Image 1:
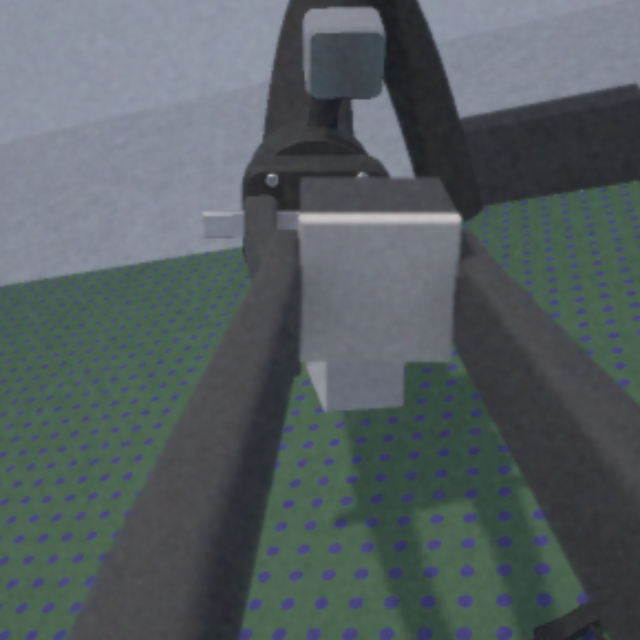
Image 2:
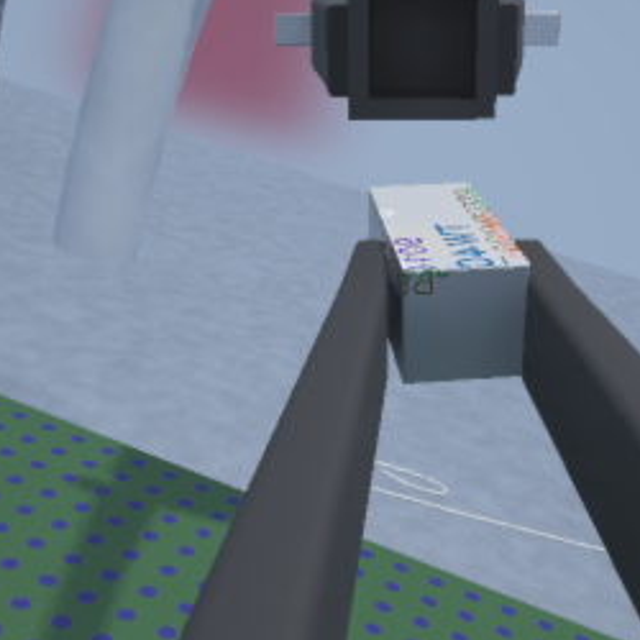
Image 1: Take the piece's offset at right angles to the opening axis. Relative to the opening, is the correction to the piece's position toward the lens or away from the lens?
Toward the lens

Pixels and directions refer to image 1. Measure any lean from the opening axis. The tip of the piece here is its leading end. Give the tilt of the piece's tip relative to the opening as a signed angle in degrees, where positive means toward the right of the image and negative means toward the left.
+10°

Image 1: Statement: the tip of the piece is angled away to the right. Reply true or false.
true

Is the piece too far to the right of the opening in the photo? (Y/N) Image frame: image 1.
N
